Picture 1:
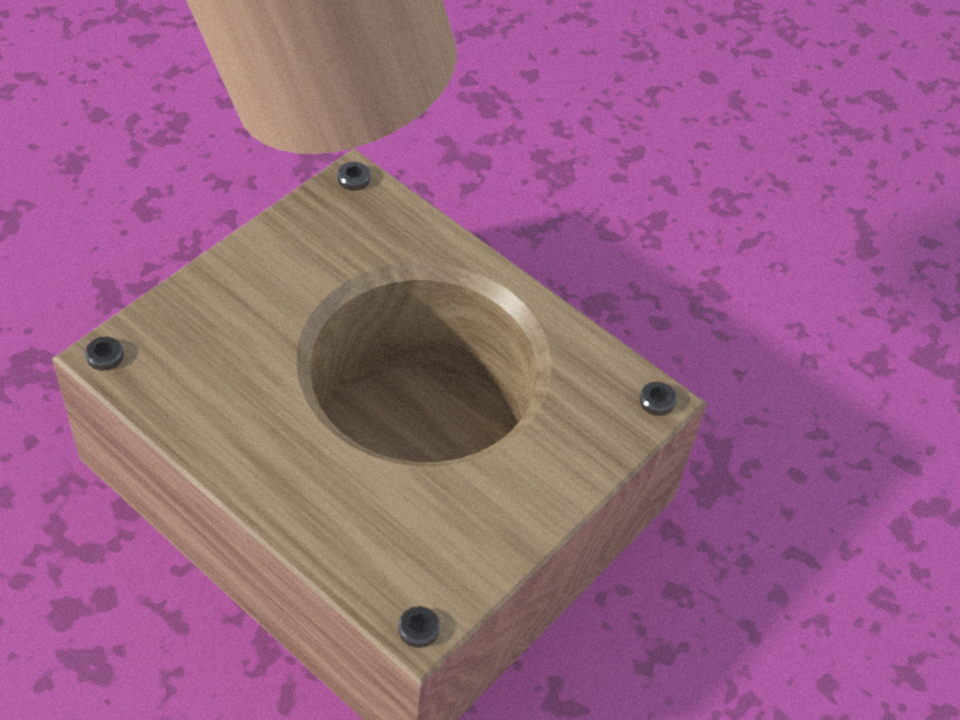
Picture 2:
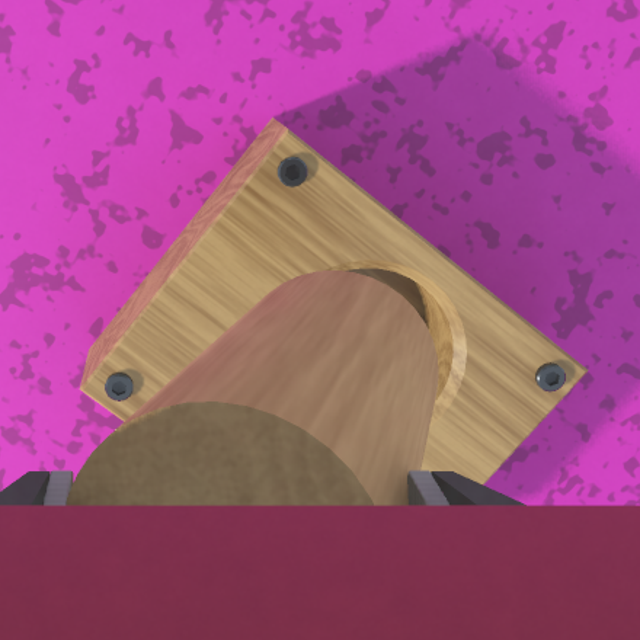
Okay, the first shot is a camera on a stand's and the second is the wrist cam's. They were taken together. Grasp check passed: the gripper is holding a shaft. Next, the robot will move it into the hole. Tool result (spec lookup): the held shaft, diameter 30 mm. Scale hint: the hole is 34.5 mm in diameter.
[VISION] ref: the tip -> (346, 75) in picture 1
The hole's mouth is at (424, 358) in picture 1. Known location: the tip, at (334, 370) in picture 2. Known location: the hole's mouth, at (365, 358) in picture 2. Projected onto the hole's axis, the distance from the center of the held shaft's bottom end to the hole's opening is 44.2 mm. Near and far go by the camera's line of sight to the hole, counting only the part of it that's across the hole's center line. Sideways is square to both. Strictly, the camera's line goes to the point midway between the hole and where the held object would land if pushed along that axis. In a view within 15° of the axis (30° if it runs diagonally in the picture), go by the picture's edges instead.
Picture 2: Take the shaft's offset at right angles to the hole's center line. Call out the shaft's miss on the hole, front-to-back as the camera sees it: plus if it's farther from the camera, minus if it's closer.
-16.9 mm
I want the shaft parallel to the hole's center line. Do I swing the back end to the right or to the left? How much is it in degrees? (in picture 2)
Right, 13.4 degrees
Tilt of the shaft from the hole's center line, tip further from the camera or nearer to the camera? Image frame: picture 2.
Further
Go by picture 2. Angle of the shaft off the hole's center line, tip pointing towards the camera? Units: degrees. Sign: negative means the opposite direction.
-11.2
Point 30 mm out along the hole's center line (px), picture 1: (434, 224)
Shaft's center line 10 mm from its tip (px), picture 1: (323, 13)
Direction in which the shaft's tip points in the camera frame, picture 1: [0.22, 0.64, 0.74]
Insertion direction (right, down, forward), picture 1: [-0.07, 0.60, 0.80]
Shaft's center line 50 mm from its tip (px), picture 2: (265, 488)
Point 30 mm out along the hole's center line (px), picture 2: (399, 412)
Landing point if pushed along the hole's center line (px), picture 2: (297, 299)
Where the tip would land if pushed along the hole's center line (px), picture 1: (346, 290)
